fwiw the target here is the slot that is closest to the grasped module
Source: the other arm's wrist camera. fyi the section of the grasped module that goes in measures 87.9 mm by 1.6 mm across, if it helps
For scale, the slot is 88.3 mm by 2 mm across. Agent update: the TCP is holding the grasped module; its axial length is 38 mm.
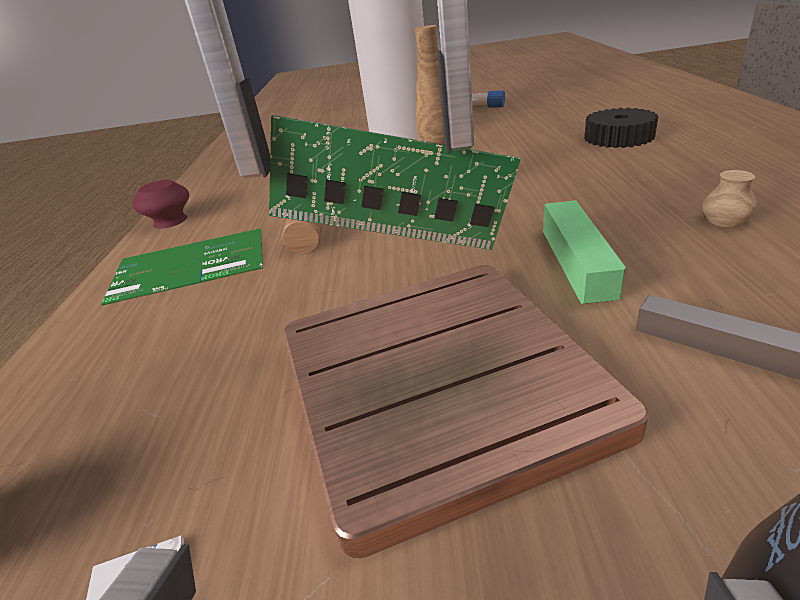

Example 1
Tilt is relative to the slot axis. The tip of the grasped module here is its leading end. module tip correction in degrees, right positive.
17

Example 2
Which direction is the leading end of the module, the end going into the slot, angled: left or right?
left

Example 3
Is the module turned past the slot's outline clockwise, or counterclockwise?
clockwise

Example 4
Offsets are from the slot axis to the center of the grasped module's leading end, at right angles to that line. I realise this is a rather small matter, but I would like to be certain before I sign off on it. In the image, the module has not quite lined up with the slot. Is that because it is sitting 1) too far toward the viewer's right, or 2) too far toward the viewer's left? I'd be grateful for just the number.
2

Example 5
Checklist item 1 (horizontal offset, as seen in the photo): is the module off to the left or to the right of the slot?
Left

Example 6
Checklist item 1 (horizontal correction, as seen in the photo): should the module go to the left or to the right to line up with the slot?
Right

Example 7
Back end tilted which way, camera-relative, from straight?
Toward the camera.

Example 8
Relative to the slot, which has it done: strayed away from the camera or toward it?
toward

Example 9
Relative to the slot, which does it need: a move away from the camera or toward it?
away
